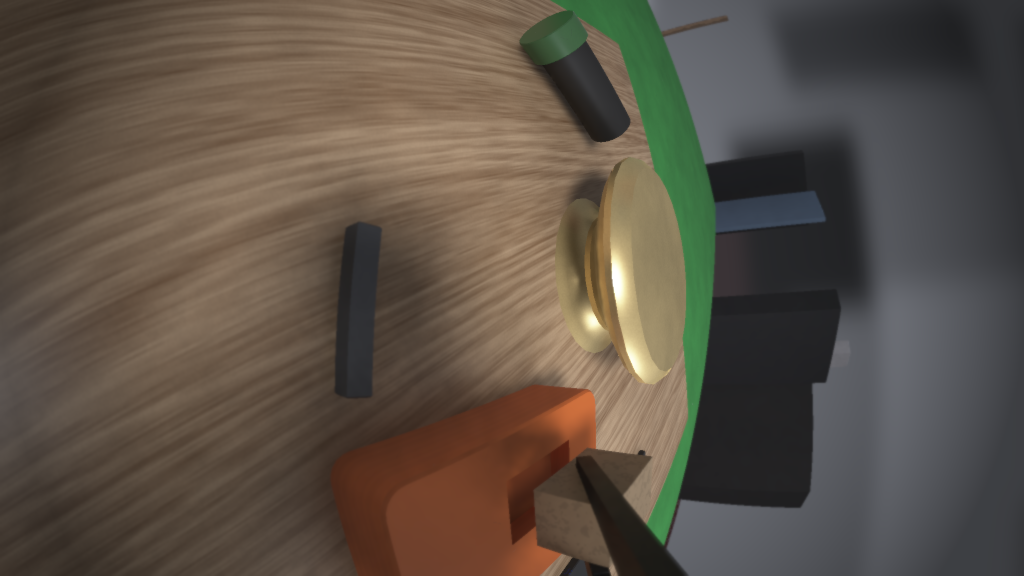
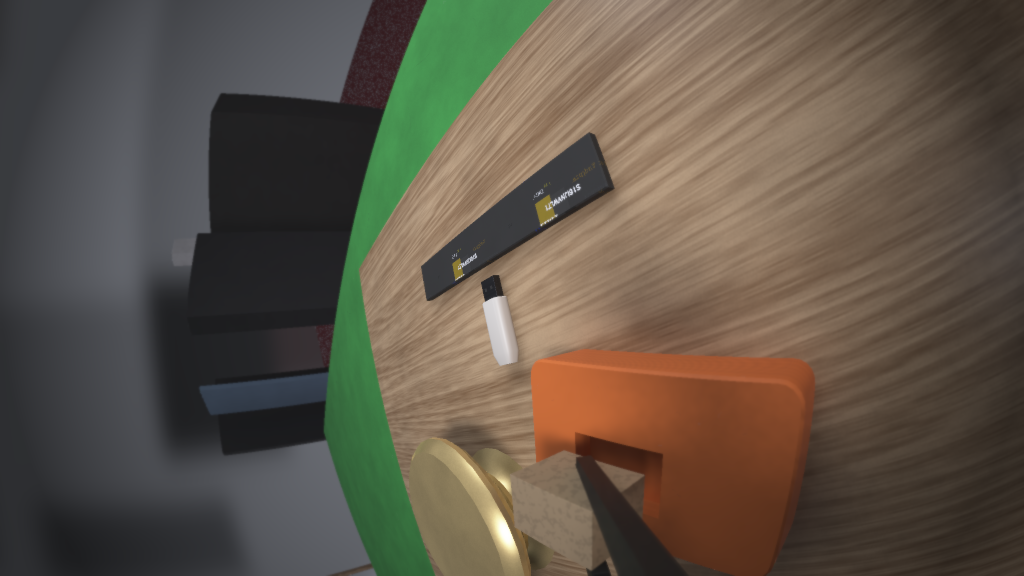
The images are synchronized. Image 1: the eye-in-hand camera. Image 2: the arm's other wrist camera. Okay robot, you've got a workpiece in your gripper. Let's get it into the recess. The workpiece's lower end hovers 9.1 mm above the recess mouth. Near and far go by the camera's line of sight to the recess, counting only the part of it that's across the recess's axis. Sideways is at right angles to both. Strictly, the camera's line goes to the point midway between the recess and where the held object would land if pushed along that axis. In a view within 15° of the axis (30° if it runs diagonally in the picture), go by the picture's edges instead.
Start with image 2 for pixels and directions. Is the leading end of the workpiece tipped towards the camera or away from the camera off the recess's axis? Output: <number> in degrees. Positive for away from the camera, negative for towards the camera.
0

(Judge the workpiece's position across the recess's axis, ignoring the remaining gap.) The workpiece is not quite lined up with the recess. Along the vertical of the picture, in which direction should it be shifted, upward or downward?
Upward
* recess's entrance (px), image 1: [542, 490]
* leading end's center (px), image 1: [564, 494]
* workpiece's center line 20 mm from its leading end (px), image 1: [621, 506]
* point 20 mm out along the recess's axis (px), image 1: [596, 503]
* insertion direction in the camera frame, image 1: [-0.79, 0.06, 0.61]
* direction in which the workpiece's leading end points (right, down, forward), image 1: [-0.79, 0.06, 0.61]
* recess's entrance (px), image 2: [615, 474]
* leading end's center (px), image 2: [601, 489]
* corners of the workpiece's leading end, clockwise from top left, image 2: [564, 450], [645, 474], [641, 530], [566, 500]
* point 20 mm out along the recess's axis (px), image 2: [576, 498]
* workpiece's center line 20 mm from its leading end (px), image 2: [558, 515]
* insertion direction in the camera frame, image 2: [0.78, -0.05, 0.63]
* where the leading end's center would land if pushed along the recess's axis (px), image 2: [617, 478]
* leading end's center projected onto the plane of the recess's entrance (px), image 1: [540, 488]

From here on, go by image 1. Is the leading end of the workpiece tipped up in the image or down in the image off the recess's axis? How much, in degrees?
0°
